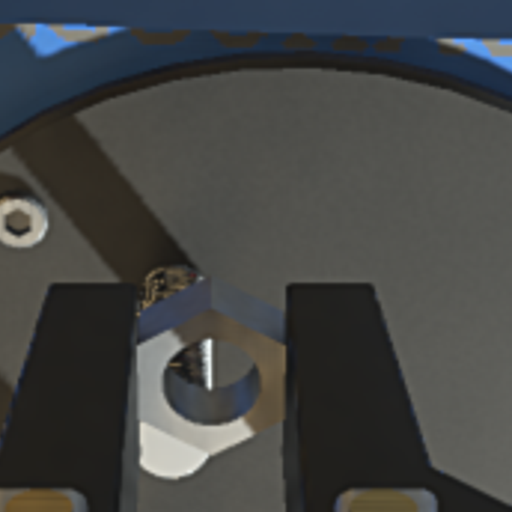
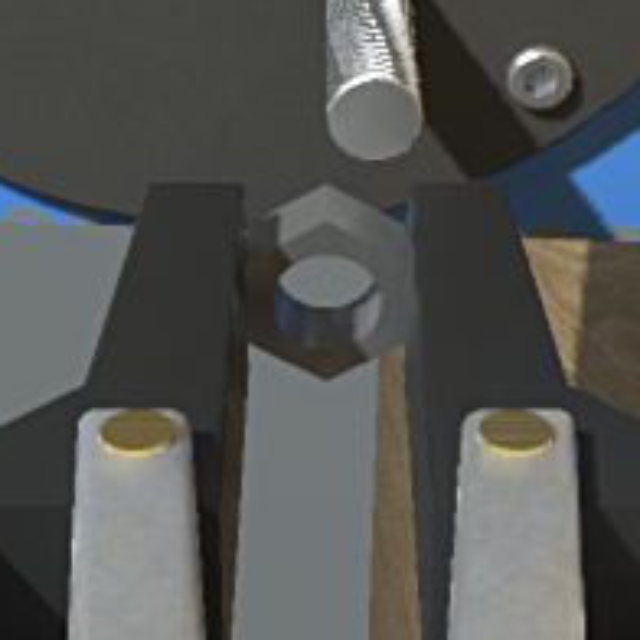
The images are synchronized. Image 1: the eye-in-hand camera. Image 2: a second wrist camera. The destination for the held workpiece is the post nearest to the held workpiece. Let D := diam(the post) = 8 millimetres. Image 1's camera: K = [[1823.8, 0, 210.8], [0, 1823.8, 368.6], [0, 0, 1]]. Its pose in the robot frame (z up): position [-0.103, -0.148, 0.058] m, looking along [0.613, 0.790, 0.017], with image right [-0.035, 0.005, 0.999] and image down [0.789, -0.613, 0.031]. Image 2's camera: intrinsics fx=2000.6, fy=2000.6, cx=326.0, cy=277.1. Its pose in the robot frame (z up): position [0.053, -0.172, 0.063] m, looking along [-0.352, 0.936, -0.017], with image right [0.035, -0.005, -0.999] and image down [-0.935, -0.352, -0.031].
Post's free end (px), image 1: [170, 444]
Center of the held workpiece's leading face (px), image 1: [211, 346]
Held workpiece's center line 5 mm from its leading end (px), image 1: [211, 373]
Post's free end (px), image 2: [375, 120]
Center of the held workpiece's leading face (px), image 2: [326, 262]
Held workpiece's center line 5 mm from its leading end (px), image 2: [326, 292]
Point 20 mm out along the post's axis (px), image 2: [380, 236]
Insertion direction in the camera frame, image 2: [0.00, -0.49, 0.87]
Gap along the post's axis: 0.0023 m
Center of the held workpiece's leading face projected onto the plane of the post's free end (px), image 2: [326, 249]
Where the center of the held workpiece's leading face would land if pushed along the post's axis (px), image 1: [211, 334]
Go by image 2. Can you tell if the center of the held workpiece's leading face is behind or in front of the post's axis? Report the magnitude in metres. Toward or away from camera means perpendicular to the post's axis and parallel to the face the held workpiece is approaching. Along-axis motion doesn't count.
0.0117 m behind
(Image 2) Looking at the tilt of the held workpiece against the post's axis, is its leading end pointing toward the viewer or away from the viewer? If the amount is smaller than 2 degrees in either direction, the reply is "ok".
ok
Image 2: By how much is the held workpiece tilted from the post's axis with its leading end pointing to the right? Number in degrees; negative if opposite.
0
